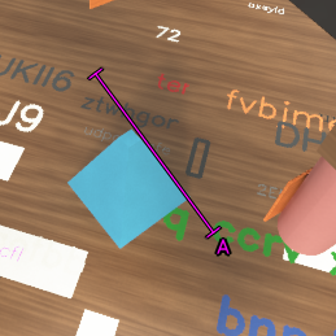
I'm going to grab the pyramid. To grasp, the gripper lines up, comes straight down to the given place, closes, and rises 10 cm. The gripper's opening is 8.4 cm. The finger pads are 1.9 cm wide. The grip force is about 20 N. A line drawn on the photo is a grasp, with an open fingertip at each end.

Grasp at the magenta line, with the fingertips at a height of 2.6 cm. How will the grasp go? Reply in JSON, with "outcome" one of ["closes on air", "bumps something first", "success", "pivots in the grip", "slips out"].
{"outcome": "success"}
